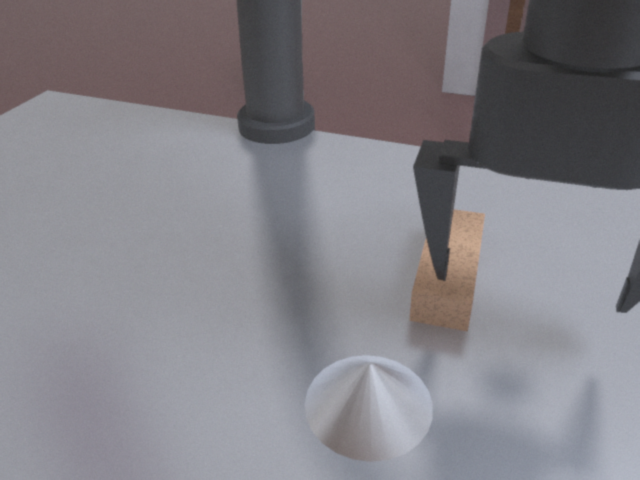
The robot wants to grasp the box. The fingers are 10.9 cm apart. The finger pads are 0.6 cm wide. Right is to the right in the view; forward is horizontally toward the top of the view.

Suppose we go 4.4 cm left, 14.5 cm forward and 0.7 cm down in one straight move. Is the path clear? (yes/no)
yes
